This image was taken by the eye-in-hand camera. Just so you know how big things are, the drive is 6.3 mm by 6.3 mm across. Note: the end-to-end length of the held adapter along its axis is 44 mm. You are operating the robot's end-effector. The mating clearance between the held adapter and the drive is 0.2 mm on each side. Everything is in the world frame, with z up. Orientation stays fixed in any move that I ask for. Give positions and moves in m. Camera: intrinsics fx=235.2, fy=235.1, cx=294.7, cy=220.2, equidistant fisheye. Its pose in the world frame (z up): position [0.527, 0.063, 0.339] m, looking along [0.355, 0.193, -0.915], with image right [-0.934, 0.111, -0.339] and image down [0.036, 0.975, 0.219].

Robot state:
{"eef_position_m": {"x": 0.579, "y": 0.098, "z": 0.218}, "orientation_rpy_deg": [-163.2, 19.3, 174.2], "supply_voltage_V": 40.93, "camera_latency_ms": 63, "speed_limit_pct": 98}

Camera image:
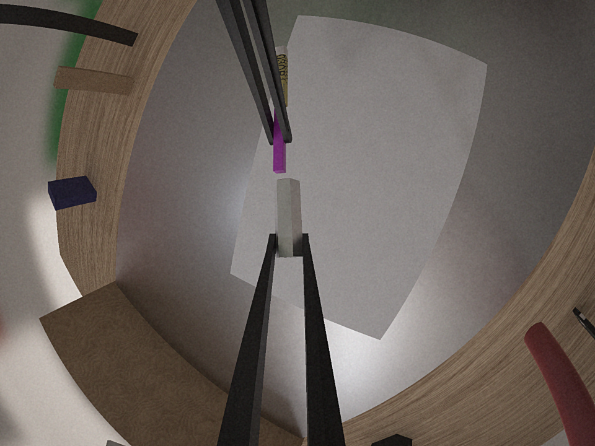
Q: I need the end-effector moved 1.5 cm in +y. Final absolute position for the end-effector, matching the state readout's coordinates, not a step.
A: {"x": 0.579, "y": 0.113, "z": 0.218}
